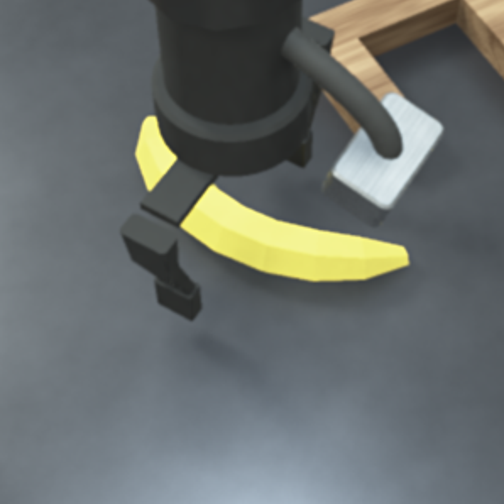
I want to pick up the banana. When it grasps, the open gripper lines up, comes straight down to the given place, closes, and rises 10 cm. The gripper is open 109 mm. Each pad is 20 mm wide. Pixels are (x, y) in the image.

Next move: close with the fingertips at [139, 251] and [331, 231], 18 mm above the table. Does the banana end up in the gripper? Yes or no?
No
